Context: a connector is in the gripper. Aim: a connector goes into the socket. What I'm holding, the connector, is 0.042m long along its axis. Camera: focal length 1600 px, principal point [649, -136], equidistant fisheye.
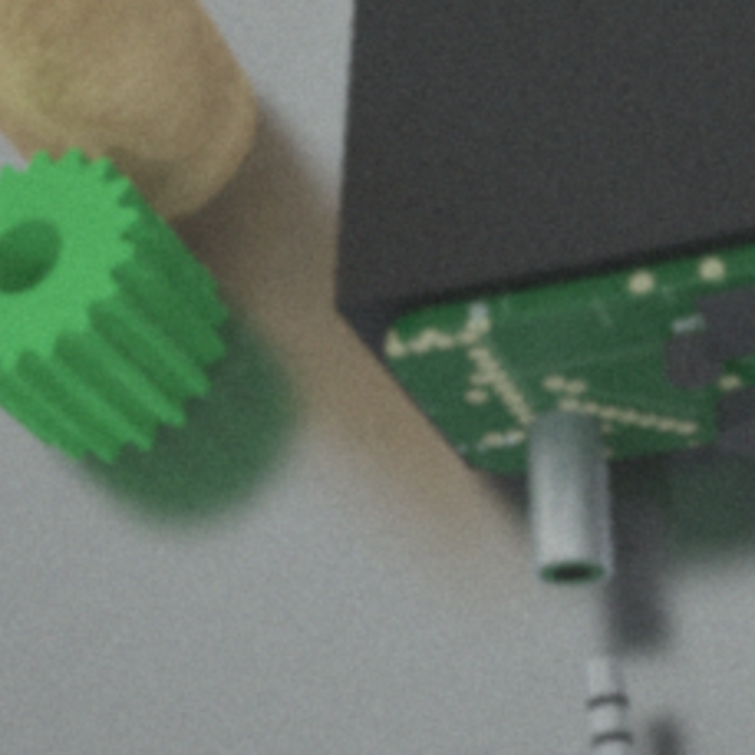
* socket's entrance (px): [572, 573]
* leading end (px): [602, 659]
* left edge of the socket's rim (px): [551, 574]
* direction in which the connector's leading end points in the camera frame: [-0.12, -0.59, 0.80]
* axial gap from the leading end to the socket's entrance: 8 mm
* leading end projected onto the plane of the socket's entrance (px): [597, 574]
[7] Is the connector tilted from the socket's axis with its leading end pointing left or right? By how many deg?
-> 3° left
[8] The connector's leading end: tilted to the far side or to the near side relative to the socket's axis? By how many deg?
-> 7° to the far side
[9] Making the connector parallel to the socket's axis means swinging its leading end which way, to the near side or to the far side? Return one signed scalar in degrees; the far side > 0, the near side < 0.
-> -7
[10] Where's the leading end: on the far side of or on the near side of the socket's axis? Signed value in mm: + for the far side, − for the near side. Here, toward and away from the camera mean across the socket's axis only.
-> 1
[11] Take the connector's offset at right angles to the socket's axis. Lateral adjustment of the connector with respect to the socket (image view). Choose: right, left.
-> Left
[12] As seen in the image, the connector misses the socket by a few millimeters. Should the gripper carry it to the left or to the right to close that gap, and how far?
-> To the left, 2 mm
